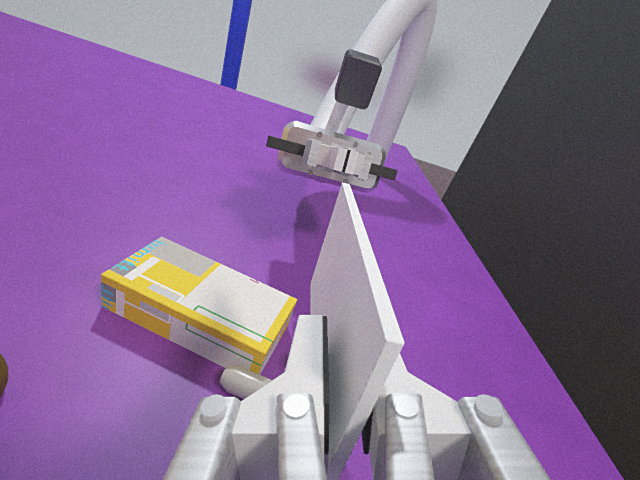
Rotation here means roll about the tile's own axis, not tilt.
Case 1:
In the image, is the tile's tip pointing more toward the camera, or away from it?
away
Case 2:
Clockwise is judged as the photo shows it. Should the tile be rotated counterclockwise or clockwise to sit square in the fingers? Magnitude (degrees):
counterclockwise, 15.6°
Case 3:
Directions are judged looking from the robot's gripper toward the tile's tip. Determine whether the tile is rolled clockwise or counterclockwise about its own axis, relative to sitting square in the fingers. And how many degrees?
clockwise, 15.6°
